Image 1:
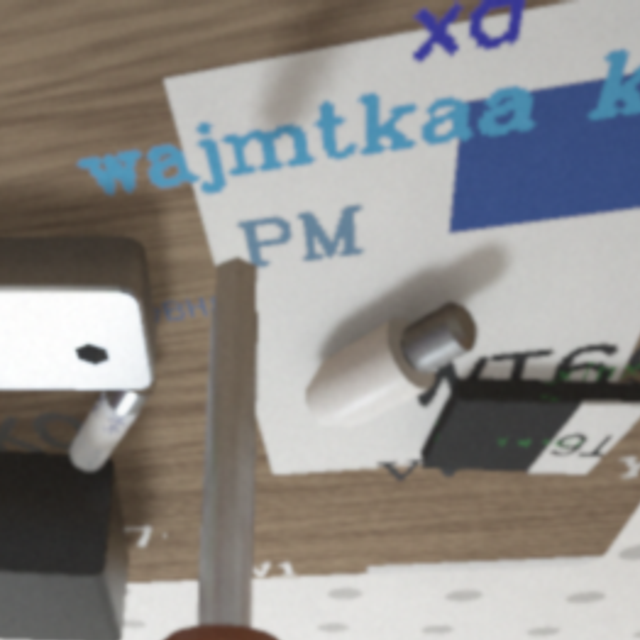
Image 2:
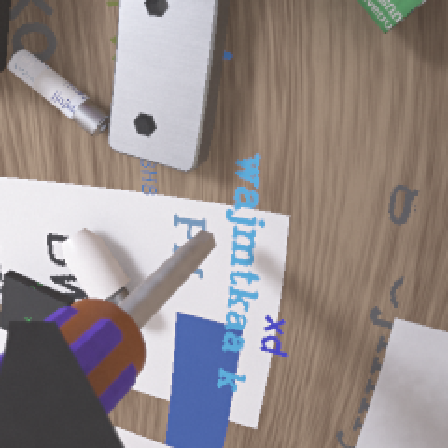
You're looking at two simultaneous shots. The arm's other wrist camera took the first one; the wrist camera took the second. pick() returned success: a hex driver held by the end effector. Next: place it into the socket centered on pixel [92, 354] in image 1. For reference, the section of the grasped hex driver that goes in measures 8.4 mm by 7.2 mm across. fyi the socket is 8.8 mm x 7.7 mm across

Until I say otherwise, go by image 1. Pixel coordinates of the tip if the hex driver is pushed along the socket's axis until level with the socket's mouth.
(237, 255)

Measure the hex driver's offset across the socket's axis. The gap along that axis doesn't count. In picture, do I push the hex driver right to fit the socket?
No

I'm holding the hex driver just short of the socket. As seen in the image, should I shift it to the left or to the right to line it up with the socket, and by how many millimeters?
To the left, 27.2 mm

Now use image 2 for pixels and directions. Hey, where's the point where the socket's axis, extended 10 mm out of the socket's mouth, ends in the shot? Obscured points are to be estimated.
(132, 129)

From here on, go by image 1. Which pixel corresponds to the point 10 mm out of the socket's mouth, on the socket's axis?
(87, 392)

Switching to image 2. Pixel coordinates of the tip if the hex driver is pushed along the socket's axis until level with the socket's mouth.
(208, 237)

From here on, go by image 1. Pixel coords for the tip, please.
(236, 271)

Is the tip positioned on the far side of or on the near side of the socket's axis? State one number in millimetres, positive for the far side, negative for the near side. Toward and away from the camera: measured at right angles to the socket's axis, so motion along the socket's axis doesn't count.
-33.2

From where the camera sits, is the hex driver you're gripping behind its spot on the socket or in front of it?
In front

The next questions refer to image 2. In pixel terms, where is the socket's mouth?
(144, 124)

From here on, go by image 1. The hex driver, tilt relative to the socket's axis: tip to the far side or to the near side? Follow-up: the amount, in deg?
0 degrees

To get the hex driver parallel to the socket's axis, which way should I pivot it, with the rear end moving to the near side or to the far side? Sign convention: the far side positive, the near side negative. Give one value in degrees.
0

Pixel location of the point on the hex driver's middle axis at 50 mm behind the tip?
(227, 524)

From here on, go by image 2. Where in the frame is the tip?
(205, 240)
